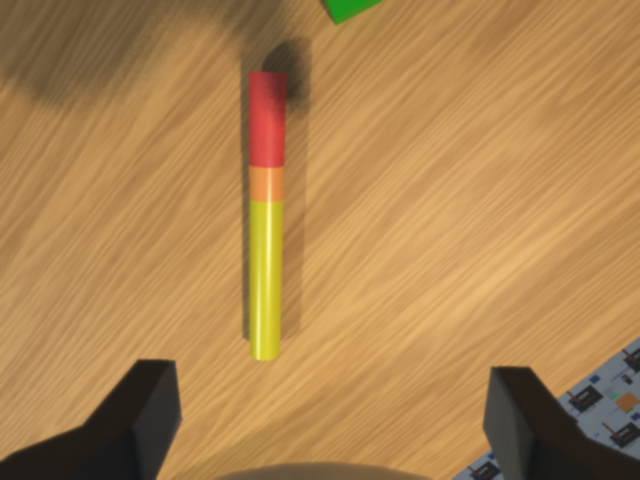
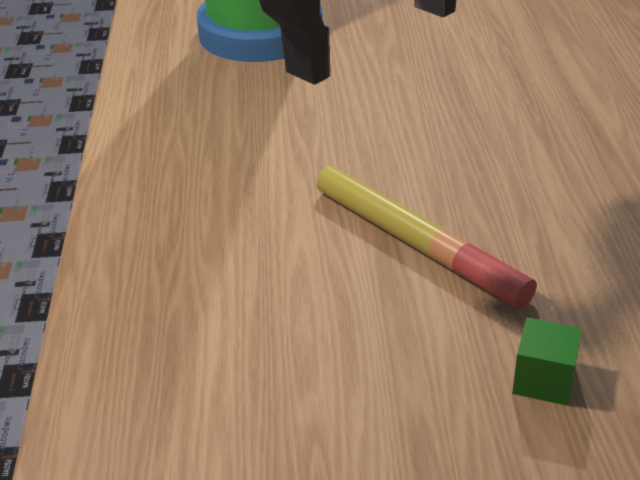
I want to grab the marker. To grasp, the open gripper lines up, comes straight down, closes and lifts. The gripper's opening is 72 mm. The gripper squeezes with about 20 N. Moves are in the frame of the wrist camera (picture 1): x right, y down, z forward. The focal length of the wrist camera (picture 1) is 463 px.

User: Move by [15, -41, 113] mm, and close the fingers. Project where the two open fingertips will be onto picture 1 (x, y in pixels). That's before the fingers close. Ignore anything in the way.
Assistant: [281, 229] and [432, 231]

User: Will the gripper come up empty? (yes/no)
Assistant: yes

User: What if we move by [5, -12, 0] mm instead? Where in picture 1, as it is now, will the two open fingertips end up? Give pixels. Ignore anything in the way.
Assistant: [199, 339] and [506, 345]

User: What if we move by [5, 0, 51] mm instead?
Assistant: [239, 343] and [448, 347]
